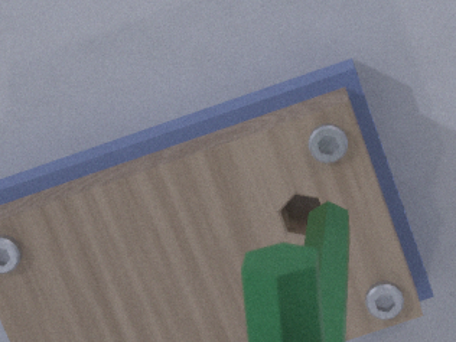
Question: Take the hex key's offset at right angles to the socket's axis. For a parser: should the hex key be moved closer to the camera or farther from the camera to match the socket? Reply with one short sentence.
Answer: It should be moved farther from the camera.

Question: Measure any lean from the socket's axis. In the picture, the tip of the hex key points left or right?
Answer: right

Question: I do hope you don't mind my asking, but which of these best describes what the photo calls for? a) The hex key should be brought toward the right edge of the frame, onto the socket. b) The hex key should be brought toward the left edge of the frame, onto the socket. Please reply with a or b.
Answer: b

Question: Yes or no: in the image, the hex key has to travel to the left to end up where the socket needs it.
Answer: Yes

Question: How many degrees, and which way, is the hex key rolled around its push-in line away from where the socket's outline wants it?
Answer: 15° clockwise.
